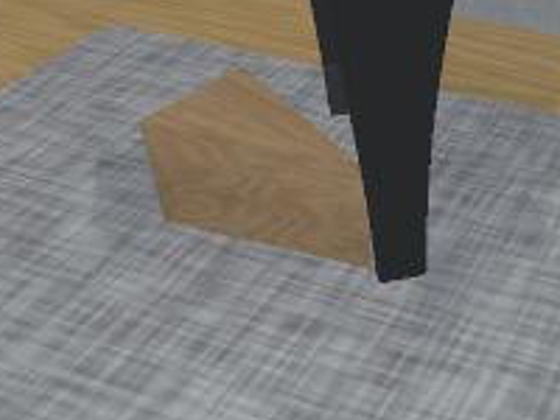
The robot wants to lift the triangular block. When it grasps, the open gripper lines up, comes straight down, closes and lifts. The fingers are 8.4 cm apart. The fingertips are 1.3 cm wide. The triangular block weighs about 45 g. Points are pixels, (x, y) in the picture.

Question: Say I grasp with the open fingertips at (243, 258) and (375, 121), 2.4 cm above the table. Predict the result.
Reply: It's held firmly, and lifts cleanly.
